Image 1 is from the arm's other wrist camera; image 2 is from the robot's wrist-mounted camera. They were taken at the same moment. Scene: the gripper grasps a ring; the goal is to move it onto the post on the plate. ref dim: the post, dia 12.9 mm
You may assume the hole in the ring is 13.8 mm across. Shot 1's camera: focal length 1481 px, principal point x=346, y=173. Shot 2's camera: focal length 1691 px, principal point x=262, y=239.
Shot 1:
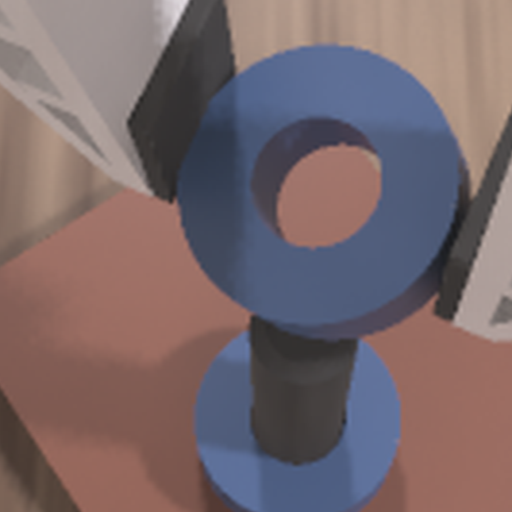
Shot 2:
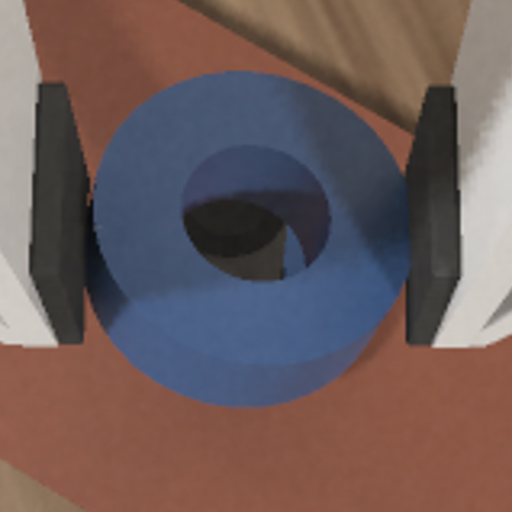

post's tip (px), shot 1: x=304, y=325
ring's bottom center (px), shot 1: x=338, y=205
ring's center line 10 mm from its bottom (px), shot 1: x=318, y=184
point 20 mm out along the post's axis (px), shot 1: x=309, y=268
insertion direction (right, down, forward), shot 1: [-0.05, 0.39, 0.92]
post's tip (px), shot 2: x=229, y=193
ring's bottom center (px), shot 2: x=235, y=263
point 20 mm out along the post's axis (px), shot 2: x=227, y=141
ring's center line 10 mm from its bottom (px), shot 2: x=254, y=217
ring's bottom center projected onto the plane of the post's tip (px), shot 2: x=236, y=288
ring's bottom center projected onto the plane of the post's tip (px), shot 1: x=333, y=246
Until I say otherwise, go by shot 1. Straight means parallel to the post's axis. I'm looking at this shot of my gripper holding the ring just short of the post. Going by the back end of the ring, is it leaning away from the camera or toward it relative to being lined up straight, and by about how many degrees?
Toward the camera, 10°
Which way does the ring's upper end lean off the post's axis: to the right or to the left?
left
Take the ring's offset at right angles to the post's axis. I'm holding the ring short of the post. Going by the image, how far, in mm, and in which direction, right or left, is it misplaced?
2 mm, right
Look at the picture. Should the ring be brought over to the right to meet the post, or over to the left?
left
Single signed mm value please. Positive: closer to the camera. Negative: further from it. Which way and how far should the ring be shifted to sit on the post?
10
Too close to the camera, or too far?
Too far.
